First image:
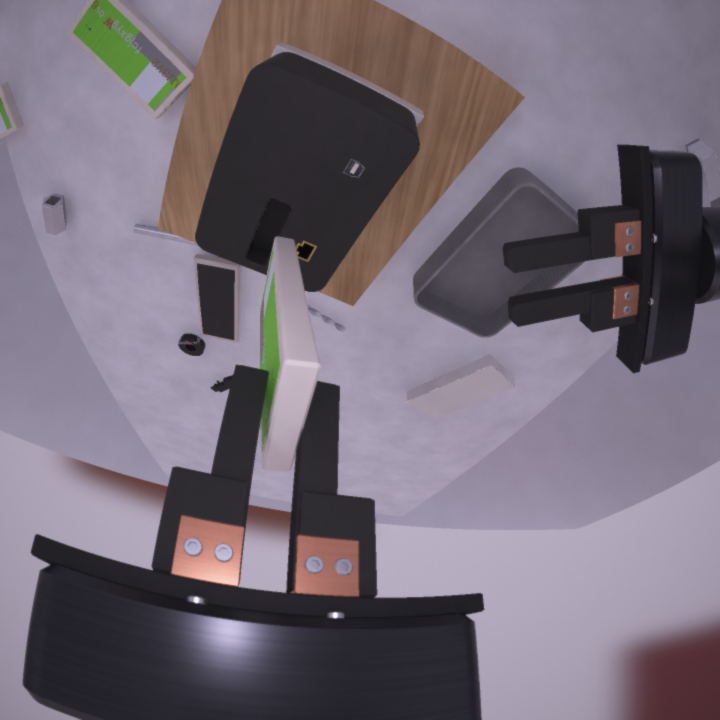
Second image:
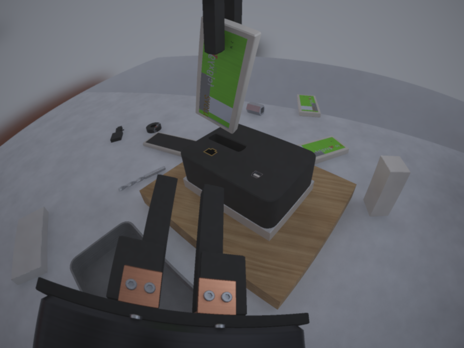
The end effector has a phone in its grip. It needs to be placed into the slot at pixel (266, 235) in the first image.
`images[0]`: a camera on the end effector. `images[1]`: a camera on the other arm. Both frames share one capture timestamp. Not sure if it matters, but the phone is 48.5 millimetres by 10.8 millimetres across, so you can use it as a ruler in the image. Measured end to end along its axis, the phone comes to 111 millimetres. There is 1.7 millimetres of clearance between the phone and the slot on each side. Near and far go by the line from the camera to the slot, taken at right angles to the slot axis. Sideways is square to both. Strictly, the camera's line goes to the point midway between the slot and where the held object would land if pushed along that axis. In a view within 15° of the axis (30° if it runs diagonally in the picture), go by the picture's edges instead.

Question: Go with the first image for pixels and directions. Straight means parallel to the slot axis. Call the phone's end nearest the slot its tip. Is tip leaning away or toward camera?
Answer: away
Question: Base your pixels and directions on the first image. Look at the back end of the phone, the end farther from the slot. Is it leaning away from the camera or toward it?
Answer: Toward it
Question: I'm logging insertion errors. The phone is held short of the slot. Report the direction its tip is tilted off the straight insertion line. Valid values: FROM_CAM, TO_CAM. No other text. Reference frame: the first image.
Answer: FROM_CAM
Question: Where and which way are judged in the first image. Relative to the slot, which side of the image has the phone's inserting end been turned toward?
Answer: Left
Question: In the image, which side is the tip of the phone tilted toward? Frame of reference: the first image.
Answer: Left
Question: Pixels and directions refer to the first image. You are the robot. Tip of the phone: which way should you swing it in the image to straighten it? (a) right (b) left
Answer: a
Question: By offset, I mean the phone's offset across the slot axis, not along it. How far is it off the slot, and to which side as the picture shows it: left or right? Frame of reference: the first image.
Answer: 13.9 mm to the right
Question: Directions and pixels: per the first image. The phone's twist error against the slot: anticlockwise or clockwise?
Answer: The twist error is anticlockwise.
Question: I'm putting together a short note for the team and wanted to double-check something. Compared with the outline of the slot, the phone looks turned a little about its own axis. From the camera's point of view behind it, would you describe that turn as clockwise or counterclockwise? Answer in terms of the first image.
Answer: Counterclockwise
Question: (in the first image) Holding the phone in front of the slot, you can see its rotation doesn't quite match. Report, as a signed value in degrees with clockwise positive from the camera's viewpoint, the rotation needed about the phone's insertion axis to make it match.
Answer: +10 degrees
